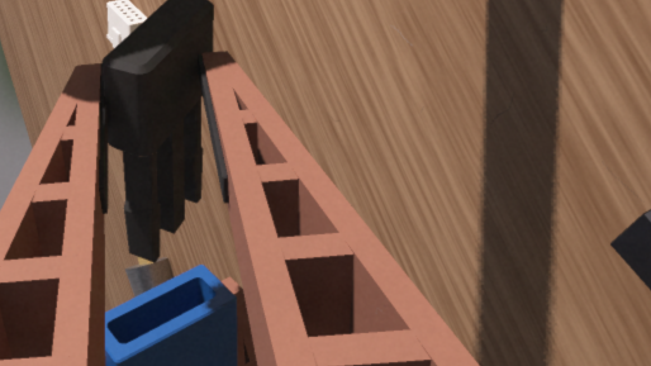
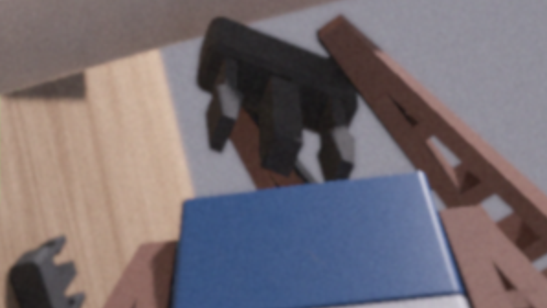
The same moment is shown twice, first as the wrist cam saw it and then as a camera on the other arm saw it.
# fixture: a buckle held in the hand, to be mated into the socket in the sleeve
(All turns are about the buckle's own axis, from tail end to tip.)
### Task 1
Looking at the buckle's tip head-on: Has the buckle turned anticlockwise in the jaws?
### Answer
Yes
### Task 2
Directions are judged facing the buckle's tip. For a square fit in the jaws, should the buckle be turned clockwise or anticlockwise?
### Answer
Clockwise
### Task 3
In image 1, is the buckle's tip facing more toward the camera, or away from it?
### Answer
Away
